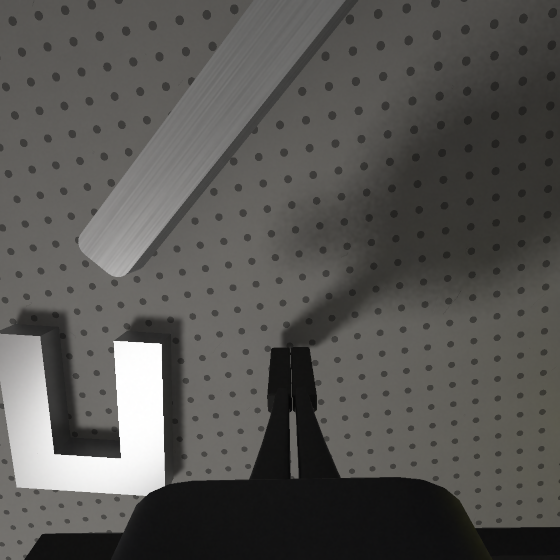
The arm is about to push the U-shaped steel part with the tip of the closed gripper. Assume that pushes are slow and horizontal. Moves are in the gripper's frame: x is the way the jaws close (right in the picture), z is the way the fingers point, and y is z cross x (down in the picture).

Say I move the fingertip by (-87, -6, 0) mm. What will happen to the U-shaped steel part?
It slides, and turns counterclockwise by about 25° (seen from above).
